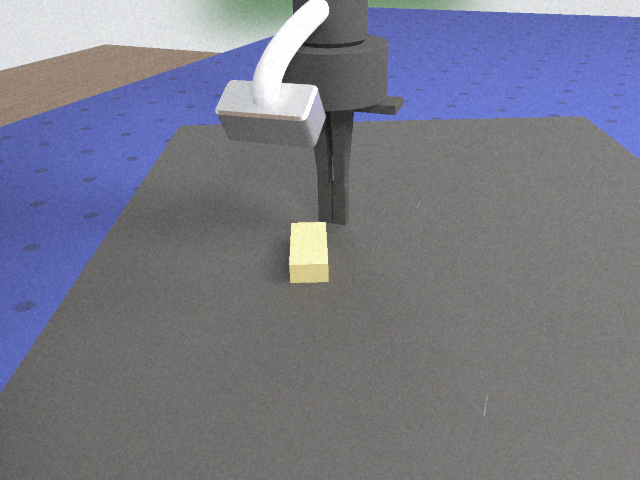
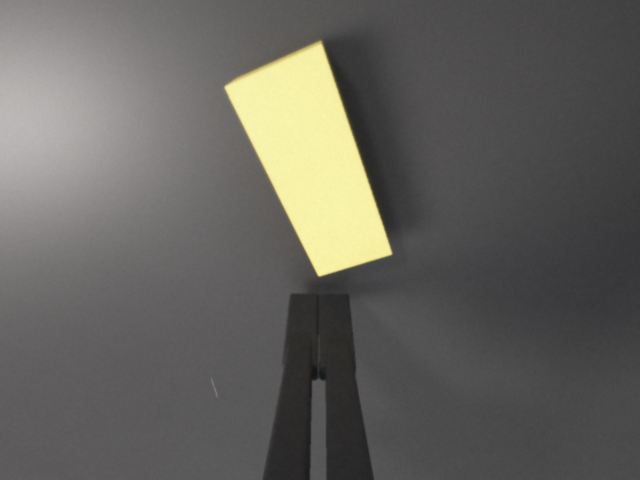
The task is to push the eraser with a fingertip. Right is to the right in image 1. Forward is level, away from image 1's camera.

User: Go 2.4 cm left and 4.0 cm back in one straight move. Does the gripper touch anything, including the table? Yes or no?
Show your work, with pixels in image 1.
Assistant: Path of the gripper's tip: (333, 221) to (297, 248)
Height above the table: 0.5 cm to 0.5 cm
After 1.5 cm, a finger hits the eraser at (325, 222).
Answer: Yes
